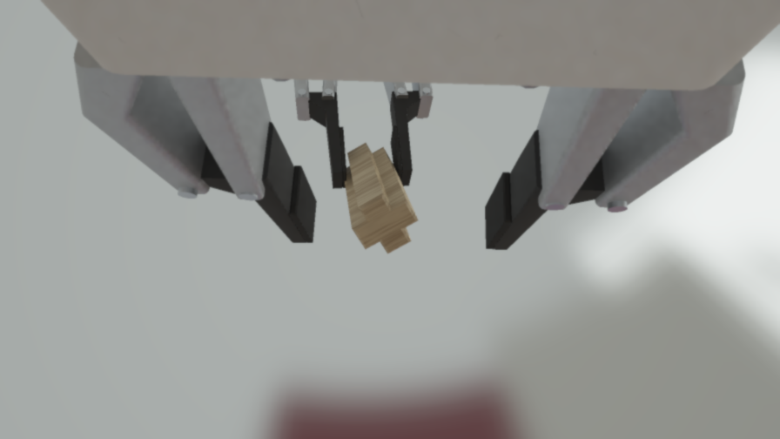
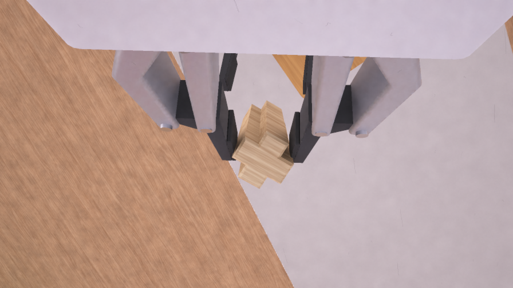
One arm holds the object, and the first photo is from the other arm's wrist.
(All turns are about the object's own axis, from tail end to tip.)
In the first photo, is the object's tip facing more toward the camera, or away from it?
Toward
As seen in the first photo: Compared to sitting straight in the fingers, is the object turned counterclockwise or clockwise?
Counterclockwise
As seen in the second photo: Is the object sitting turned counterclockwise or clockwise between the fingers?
Clockwise
